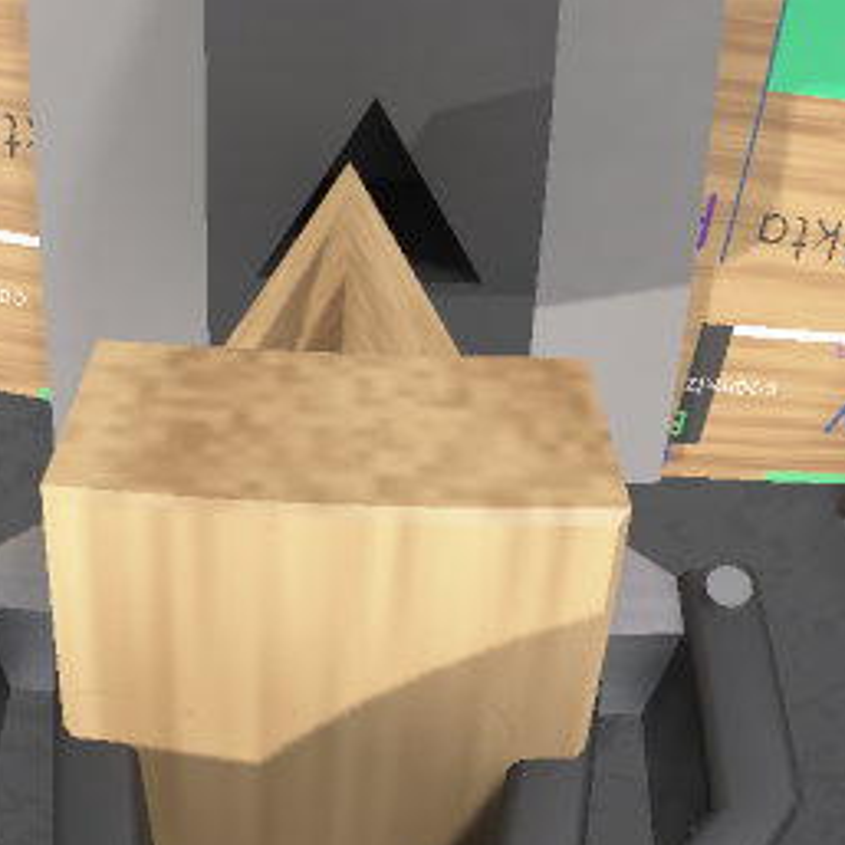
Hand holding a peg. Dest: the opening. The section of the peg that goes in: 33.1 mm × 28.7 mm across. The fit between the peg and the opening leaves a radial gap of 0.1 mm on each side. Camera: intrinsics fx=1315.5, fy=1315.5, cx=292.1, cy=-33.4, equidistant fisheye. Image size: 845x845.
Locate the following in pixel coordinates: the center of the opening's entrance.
(371, 222)
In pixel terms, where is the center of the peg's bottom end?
(344, 287)
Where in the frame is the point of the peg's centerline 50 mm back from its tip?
(335, 498)
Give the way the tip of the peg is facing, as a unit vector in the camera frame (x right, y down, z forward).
[0.05, -0.22, 0.98]
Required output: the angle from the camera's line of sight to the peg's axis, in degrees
26 deg
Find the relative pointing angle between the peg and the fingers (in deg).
21 deg
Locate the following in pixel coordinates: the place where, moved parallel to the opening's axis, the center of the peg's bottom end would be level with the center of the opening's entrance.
(346, 250)
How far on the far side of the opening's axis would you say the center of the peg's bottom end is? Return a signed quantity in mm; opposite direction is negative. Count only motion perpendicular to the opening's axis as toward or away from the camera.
5
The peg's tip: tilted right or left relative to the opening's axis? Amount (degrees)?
0 deg
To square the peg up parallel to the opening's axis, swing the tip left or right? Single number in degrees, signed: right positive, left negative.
0
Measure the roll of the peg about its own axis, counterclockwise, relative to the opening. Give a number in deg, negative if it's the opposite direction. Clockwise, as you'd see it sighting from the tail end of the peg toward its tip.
0
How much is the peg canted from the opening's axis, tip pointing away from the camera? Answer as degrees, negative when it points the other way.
1
